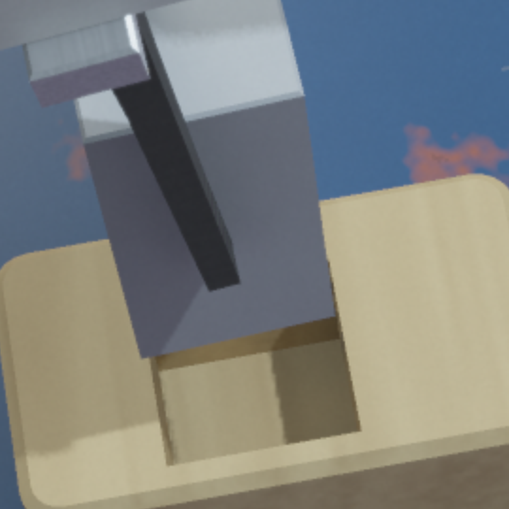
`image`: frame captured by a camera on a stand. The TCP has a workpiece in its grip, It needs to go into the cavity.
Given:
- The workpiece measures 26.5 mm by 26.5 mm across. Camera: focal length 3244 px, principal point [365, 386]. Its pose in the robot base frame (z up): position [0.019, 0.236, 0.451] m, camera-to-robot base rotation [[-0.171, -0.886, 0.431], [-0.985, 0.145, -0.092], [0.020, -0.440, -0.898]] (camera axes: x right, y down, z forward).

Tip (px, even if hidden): [219, 253]
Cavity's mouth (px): [248, 361]
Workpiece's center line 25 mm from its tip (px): [200, 163]
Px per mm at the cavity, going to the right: 6.9
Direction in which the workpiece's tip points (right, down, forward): [0.05, 0.43, 0.90]
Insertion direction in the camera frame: [0.05, 0.43, 0.90]
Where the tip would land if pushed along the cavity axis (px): [241, 362]

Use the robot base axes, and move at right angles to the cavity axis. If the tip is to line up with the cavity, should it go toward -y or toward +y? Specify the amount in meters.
0.0011 m -y

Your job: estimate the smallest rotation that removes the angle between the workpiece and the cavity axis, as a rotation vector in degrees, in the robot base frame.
[0, 0, 0]

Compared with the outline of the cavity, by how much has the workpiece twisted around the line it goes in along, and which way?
Anticlockwise, 3°.

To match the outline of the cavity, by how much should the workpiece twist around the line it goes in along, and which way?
Clockwise, 3°.

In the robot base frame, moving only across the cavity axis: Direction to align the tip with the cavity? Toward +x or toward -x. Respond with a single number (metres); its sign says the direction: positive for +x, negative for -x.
0.0000

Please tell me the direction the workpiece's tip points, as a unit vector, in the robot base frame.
[0.00, -0.07, -1.00]

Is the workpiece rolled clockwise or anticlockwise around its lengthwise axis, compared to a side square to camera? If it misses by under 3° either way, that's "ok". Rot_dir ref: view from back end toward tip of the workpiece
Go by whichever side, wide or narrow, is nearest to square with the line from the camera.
ok

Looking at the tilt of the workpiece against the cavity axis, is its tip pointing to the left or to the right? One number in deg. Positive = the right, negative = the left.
0

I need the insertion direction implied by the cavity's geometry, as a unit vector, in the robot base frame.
[0.00, -0.07, -1.00]

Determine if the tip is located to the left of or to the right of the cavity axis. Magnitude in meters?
0.0011 m left

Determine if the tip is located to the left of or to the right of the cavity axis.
Left
